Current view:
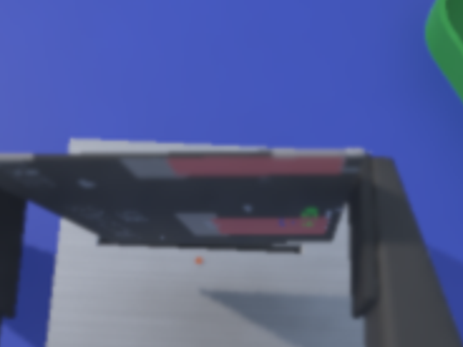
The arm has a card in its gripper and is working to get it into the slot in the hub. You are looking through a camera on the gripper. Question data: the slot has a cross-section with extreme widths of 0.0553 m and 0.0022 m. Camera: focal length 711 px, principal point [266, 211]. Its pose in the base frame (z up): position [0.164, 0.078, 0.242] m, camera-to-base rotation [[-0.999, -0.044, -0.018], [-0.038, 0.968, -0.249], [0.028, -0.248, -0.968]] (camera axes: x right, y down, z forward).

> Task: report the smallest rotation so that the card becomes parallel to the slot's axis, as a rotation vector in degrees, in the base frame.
[5, -4, 0]
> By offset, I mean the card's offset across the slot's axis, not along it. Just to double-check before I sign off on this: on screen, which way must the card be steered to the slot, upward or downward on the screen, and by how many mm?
Upward, 3 mm
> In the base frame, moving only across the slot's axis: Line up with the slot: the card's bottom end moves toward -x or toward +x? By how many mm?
+x, 7 mm
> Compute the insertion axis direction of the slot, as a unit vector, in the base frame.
[0.00, 0.00, -1.00]
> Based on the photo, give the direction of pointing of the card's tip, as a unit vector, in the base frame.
[-0.07, -0.08, -0.99]
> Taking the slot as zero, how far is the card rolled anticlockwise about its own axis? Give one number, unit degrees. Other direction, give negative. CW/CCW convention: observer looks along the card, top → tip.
2
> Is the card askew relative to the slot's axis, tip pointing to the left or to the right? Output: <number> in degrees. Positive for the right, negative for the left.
4
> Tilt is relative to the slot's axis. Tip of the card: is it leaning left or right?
Right.
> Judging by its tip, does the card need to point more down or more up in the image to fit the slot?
down
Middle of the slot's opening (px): [199, 245]
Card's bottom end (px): [222, 242]
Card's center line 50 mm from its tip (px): [193, 205]
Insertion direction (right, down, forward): [-0.03, 0.25, 0.97]
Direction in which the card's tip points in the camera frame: [0.04, 0.17, 0.98]
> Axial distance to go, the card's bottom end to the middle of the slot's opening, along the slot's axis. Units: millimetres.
Hard to tell when looking along the axis: about 3 to 23 mm. A look from the side would settle it.
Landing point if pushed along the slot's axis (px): [224, 254]
